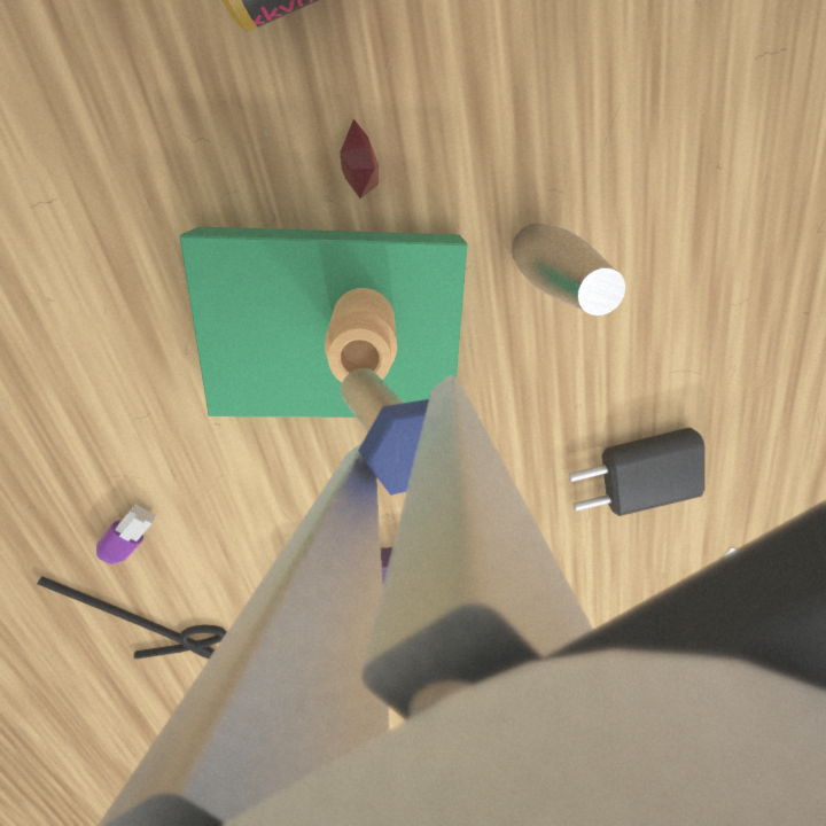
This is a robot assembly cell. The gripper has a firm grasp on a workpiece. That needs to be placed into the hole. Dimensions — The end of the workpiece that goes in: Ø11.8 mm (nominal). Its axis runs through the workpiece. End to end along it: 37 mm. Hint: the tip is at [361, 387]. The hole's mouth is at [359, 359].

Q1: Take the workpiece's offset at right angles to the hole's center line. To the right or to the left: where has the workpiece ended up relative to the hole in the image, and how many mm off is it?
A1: To the right, 1.1 mm
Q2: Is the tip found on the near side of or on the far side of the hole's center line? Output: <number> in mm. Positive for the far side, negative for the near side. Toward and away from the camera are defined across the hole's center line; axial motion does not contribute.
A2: +0.5
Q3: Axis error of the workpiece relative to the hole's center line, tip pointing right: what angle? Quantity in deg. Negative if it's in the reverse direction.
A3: -20.8
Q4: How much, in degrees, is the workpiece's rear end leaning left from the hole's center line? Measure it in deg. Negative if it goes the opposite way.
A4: -20.8
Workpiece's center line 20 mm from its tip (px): [387, 419]
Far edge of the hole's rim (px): [358, 376]
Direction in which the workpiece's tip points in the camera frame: [-0.41, -0.43, 0.80]
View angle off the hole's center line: 21.4°
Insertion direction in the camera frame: [-0.06, -0.46, 0.89]
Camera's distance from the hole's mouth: 16.5 cm
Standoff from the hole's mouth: 20.4 mm
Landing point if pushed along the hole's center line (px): [363, 360]
